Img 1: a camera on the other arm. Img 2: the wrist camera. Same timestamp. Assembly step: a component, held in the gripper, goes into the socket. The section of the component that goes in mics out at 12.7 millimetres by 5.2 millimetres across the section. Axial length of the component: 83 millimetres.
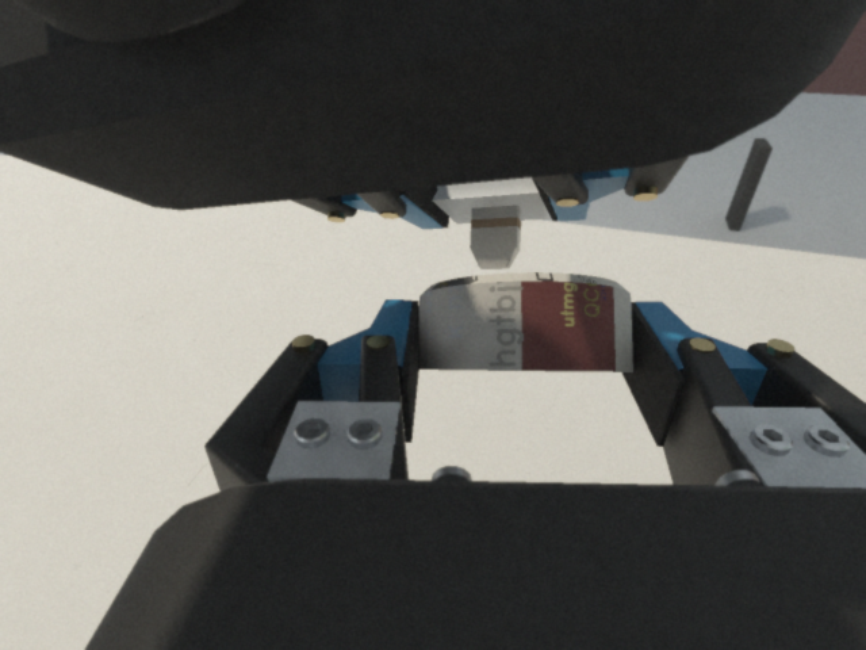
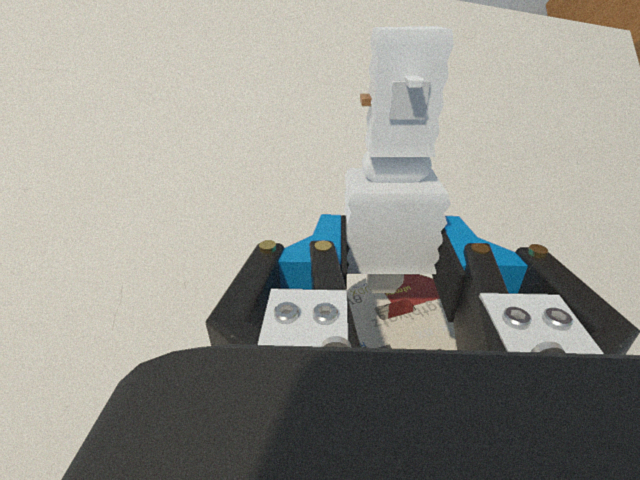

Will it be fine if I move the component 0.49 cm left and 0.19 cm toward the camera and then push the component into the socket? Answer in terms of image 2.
No. That move goes the wrong way. Swing the component's tail end 2° left, pivoting on its tip. Twist it 18° counterclockwise, as seen from its tail end. Shift the component 0.49 cm right and 0.19 cm toward the camera. Then slide it straight in.

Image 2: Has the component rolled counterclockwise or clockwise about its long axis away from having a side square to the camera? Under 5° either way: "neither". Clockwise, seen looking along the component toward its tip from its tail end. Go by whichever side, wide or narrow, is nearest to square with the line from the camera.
Counterclockwise
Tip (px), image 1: [494, 268]
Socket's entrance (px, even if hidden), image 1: [508, 292]
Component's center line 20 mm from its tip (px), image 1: [497, 194]
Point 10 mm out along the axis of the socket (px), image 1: [508, 253]
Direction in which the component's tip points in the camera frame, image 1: [-0.05, 0.99, -0.10]
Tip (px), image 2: [382, 290]
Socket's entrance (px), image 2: [395, 309]
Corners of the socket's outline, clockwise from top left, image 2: [373, 307], [408, 298], [417, 310], [381, 320]
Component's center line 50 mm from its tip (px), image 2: [396, 158]
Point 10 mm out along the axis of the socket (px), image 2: [396, 288]
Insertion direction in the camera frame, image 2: [0.05, 0.84, 0.54]
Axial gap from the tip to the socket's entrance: 0.70 cm
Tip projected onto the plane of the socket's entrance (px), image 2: [382, 304]
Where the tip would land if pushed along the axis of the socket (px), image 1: [494, 294]
